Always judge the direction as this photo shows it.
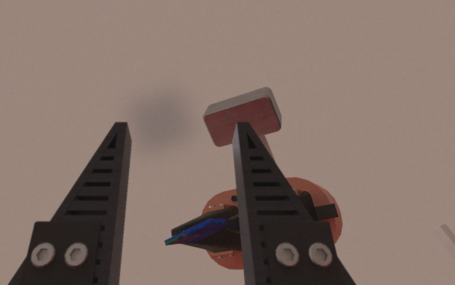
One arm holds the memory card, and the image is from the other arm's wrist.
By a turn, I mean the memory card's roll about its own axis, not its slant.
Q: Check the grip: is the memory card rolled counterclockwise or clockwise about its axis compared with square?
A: Counterclockwise
